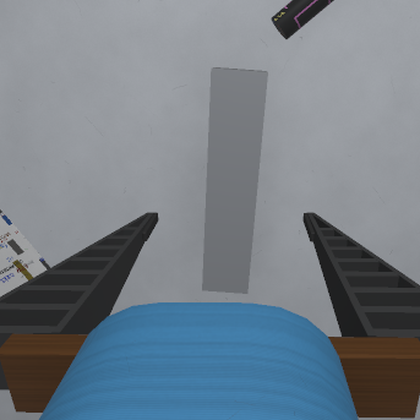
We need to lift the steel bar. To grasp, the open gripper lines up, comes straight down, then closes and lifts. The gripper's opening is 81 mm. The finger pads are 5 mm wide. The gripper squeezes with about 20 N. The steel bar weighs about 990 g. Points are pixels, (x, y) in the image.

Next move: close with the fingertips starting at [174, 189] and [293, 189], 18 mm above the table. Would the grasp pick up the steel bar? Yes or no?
Yes
